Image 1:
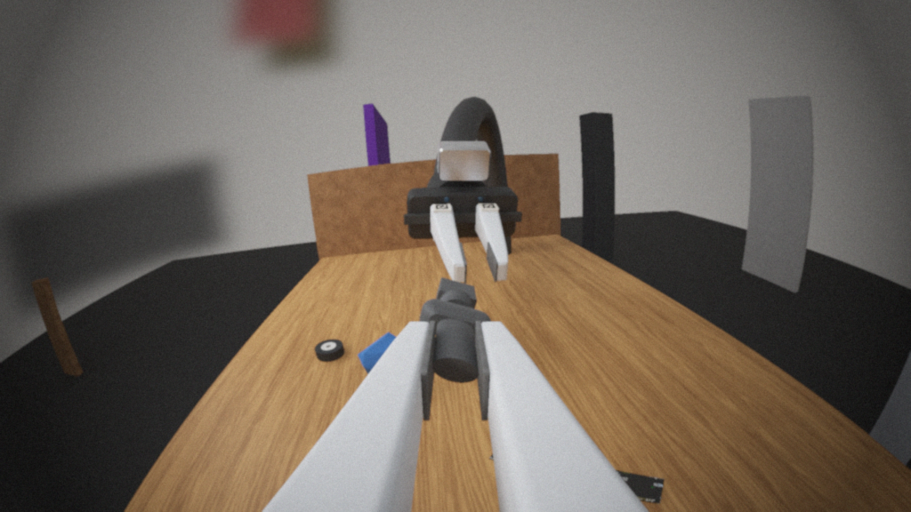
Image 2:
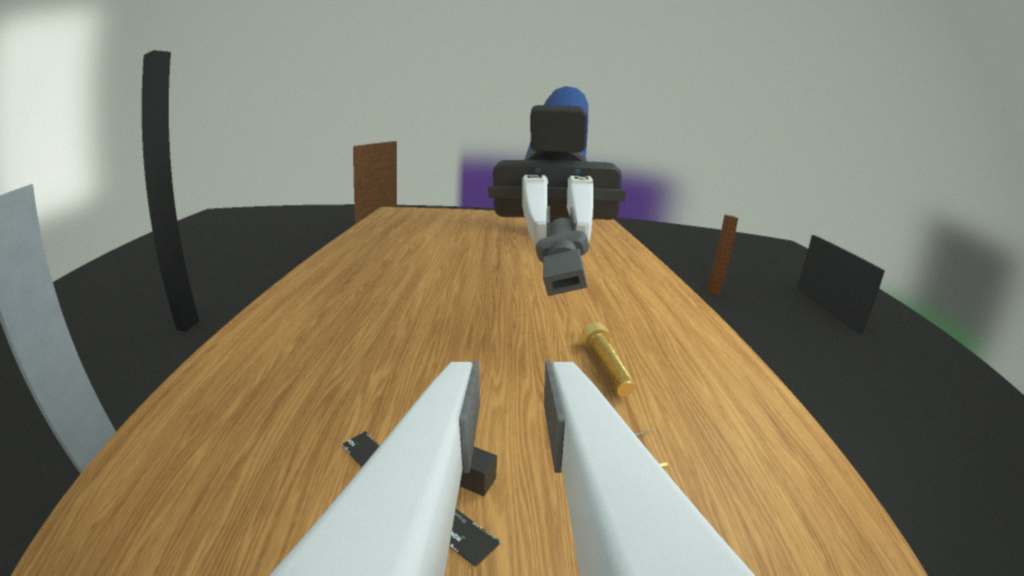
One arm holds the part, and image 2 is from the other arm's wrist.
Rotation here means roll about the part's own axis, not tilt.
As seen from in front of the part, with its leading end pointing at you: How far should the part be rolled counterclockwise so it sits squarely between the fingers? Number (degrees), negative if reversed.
-16.0
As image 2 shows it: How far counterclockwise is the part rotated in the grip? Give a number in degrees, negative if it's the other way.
16.0
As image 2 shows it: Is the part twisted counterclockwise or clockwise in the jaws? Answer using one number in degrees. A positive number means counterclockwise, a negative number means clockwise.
16.0
